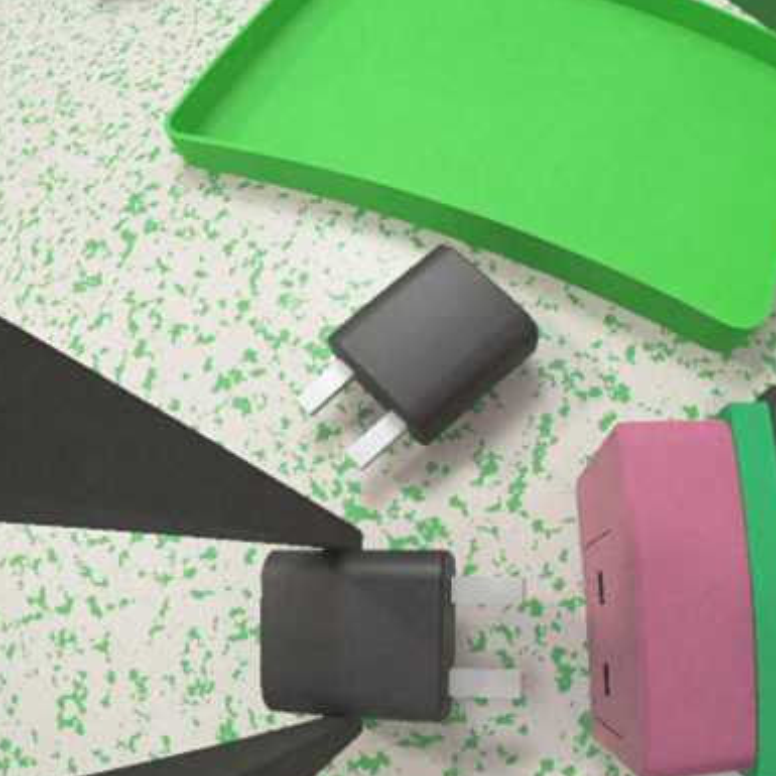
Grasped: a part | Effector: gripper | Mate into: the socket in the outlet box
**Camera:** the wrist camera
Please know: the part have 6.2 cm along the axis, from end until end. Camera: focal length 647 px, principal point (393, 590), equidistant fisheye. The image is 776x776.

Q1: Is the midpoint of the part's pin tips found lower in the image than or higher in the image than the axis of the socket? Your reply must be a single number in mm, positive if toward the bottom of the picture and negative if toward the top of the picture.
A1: -0.5
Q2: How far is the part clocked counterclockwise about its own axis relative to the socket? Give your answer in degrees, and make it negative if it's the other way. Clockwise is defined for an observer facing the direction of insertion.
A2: -3
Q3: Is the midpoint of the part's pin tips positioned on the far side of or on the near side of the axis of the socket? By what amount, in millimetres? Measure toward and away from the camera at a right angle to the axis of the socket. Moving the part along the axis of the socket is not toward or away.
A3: Hard to tell from this view: probably between 9.0 mm to the near side and 2.0 mm to the far side. A closer look or another angle would help.
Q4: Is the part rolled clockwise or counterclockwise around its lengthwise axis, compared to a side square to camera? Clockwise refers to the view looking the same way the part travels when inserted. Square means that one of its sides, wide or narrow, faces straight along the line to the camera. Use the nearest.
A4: clockwise
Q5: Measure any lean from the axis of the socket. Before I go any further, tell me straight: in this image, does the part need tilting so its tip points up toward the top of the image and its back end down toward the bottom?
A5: Yes
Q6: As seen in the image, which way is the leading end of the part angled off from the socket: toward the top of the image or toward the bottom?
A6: bottom
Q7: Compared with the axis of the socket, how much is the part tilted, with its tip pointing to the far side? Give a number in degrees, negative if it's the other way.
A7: -6
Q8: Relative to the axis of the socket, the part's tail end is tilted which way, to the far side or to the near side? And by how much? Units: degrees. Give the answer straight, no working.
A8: 6° to the far side
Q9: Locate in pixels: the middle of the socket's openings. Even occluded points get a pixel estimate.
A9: (603, 633)
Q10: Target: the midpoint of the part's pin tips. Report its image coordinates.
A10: (524, 637)
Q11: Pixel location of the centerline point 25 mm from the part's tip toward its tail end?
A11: (420, 634)
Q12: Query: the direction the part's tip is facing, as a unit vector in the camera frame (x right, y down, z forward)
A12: [0.97, 0.02, -0.22]
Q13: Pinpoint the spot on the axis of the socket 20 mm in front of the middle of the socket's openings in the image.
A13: (521, 639)
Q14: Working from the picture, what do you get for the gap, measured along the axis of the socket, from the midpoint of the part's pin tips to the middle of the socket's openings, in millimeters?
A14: 19.4
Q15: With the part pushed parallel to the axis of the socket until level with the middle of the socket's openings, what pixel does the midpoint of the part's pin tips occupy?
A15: (605, 631)
